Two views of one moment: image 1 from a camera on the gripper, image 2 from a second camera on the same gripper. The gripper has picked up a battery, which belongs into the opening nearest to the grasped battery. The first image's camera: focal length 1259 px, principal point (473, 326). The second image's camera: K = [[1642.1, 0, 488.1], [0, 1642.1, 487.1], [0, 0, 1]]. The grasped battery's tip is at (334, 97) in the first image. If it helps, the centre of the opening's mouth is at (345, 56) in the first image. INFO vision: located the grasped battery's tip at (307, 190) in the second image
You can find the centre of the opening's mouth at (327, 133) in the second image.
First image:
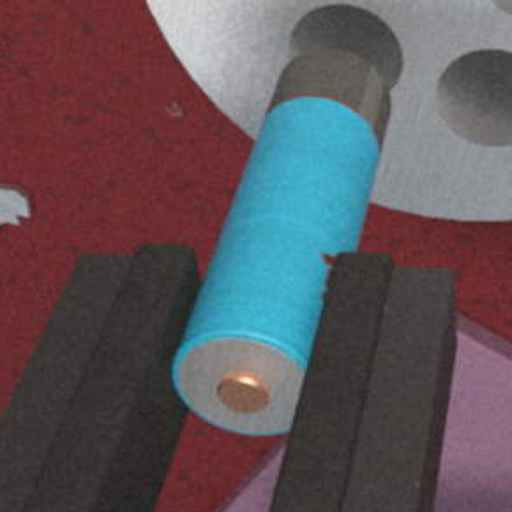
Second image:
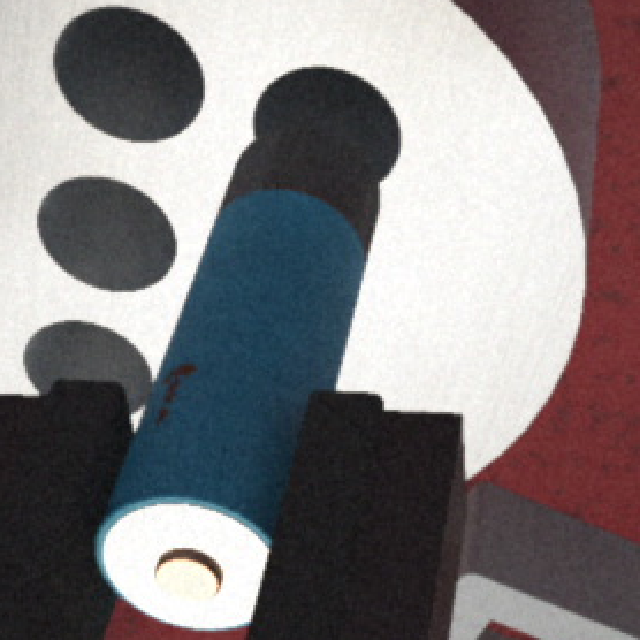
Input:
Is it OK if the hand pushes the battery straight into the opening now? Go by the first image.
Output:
Yes. It's lined up and straight, so push it straight in.

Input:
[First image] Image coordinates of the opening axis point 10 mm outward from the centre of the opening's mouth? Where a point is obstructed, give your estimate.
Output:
(332, 98)

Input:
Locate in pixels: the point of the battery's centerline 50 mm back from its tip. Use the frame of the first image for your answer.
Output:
(245, 387)

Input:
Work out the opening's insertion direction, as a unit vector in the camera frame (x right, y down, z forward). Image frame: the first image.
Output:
[0.09, -0.68, 0.73]

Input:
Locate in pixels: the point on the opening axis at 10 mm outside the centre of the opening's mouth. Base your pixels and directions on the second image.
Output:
(310, 190)

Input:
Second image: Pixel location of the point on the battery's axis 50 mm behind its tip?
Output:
(190, 568)

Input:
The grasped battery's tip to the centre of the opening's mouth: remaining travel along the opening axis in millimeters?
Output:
10 mm

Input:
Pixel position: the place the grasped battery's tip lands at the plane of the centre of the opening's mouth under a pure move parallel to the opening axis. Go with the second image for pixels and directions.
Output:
(324, 134)

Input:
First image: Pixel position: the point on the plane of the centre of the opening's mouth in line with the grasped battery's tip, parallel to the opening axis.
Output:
(347, 56)

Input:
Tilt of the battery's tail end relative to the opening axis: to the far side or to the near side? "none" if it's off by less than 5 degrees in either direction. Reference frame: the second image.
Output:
none
